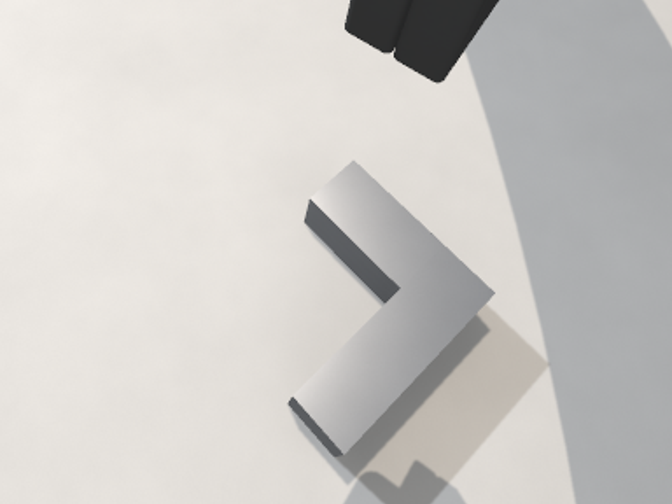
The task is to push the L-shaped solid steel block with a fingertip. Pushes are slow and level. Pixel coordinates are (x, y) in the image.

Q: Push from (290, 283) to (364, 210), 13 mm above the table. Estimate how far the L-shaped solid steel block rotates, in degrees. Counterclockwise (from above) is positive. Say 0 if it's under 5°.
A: -32
